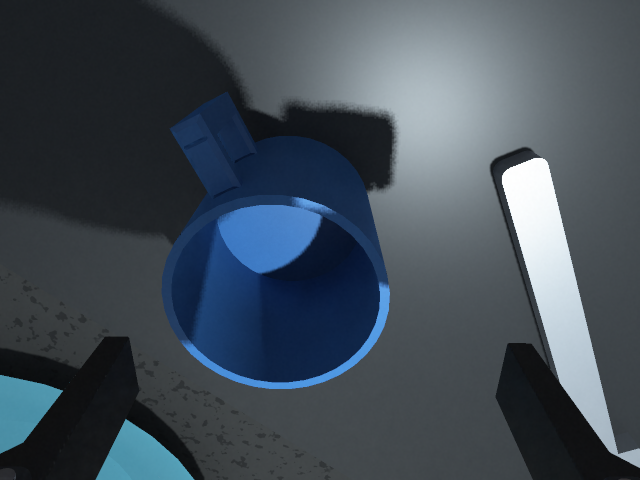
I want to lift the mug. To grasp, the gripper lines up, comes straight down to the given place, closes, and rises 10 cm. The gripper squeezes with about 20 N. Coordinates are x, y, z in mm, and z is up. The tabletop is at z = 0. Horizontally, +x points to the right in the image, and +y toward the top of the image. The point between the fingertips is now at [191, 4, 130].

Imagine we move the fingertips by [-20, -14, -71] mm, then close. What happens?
It's held firmly, and lifts cleanly.

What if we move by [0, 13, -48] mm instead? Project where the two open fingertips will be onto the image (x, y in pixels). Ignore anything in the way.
[177, 242] and [460, 247]

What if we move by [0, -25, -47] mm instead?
[188, 335] and [447, 339]
